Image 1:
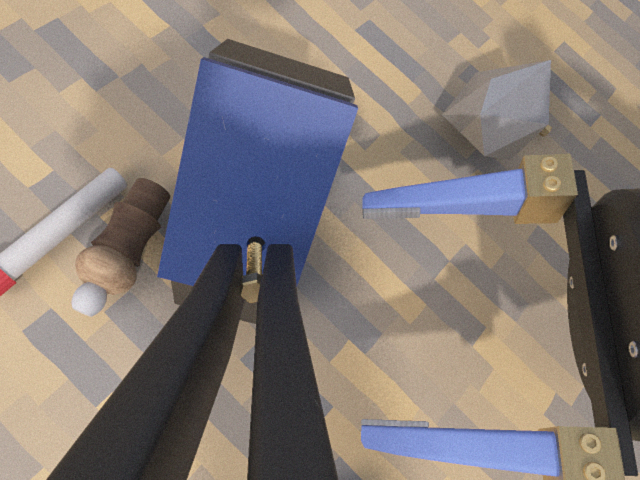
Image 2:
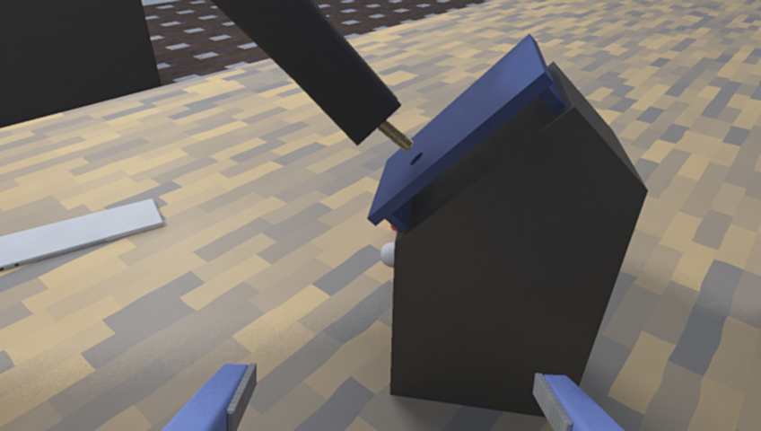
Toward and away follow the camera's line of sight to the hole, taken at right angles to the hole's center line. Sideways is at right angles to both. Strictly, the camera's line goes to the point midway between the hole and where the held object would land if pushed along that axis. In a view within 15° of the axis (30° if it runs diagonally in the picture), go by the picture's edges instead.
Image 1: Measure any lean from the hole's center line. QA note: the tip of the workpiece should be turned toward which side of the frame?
Right

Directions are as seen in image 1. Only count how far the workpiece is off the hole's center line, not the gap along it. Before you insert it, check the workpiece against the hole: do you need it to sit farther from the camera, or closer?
Farther

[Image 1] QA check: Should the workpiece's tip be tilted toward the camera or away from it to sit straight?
The tip should be tilted 3° away from the camera.
